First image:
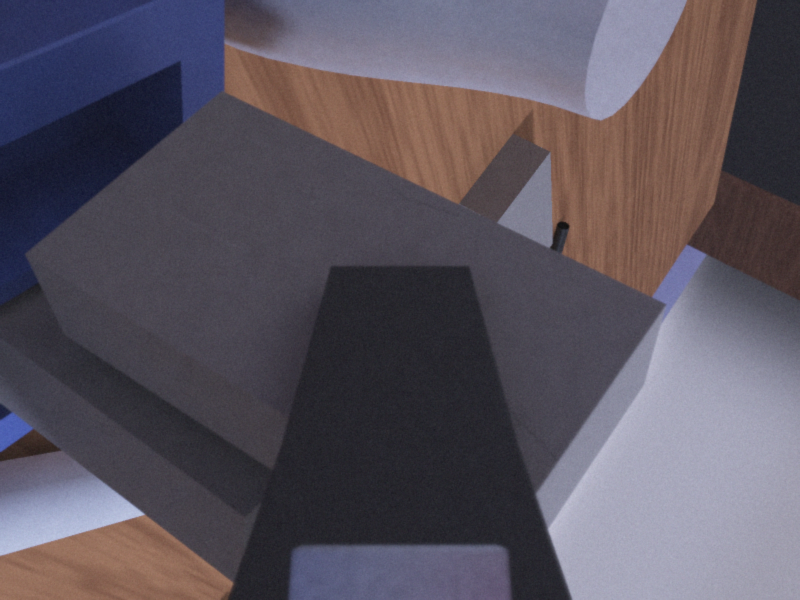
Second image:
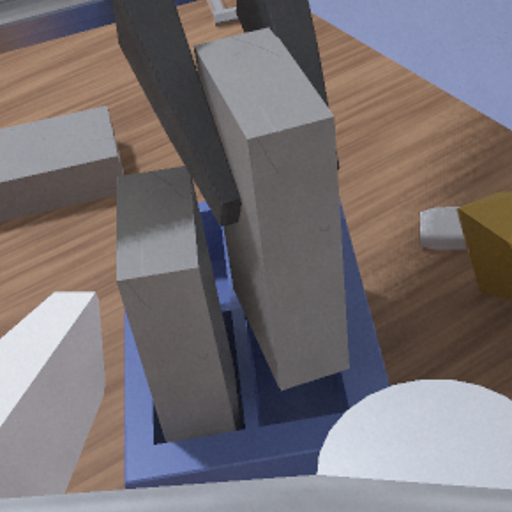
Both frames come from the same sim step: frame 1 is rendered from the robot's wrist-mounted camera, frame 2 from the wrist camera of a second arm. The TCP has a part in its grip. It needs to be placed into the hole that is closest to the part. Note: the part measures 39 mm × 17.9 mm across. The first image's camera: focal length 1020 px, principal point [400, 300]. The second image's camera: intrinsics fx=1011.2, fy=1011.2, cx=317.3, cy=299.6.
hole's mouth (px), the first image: [77, 178]
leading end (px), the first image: [144, 210]
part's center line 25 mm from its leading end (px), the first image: [274, 283]
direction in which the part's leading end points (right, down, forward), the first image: [-0.82, -0.44, 0.38]
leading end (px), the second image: [288, 327]
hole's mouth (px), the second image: [293, 356]
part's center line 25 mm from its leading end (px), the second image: [280, 254]
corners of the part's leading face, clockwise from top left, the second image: [233, 289], [296, 271], [349, 368], [280, 390]
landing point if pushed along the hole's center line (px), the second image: [294, 361]
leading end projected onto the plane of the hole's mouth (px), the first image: [85, 174]

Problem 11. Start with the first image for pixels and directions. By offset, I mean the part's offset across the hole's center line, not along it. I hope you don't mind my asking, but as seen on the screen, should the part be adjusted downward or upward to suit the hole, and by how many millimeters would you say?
Downward, 1.2 mm

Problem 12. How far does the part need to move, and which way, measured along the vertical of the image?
1.2 mm toward the bottom

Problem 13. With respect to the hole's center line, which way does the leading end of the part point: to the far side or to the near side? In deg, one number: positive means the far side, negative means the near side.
+0.6

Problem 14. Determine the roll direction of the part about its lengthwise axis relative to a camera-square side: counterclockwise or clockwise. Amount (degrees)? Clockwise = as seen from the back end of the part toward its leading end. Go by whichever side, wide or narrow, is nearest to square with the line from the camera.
clockwise, 29.2 degrees

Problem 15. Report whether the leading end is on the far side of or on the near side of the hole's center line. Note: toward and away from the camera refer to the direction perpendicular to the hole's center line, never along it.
far side

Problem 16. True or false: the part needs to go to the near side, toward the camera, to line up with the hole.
True

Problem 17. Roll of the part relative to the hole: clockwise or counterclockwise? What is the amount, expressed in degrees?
counterclockwise, 12.2 degrees
